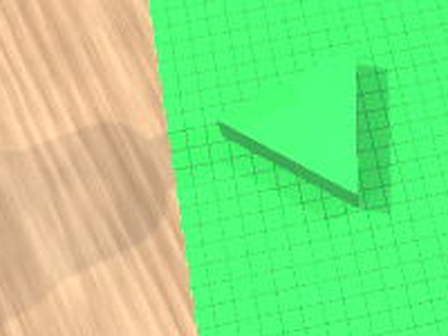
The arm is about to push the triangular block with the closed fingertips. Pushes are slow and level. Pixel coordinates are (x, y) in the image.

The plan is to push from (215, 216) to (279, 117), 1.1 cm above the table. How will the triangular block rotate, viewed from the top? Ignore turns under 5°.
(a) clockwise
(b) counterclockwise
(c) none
a
